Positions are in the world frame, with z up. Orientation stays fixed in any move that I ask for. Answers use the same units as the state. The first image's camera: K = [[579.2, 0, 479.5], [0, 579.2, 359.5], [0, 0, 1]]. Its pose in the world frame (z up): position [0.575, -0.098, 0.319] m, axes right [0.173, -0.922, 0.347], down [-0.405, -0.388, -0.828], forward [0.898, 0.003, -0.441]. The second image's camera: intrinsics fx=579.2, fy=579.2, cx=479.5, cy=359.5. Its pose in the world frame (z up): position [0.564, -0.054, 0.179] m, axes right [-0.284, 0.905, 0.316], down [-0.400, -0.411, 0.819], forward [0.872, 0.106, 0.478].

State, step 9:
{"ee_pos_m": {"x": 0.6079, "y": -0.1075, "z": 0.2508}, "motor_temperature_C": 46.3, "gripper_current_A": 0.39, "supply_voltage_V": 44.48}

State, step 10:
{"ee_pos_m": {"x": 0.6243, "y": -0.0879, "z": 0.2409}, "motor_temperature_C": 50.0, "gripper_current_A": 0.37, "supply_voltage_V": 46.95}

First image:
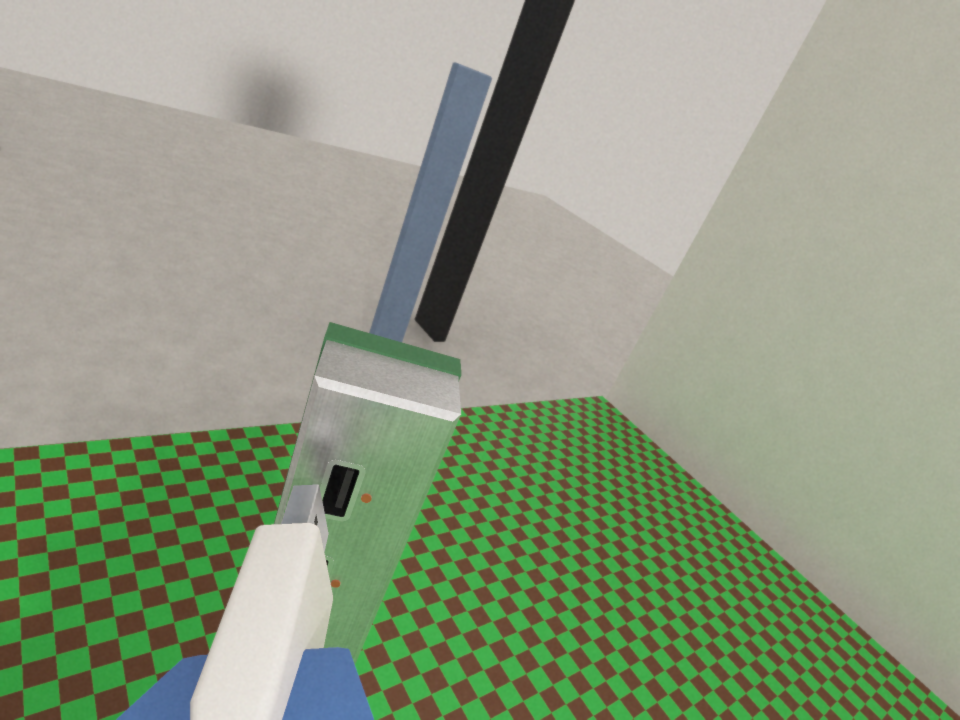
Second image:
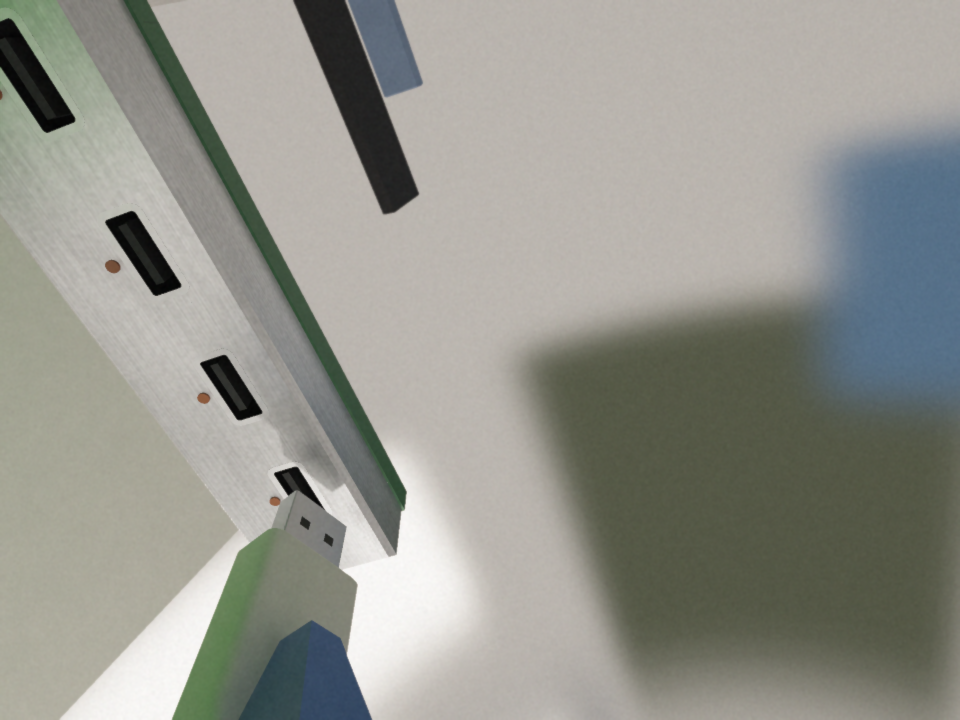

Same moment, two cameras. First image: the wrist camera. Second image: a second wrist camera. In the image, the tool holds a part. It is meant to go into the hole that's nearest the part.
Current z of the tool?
0.2409 m

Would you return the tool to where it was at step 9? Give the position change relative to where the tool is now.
{"x": -0.0164, "y": -0.0196, "z": 0.0099}

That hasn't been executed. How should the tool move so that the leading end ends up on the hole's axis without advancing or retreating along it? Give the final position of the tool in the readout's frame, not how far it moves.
{"x": 0.6254, "y": -0.0919, "z": 0.2405}
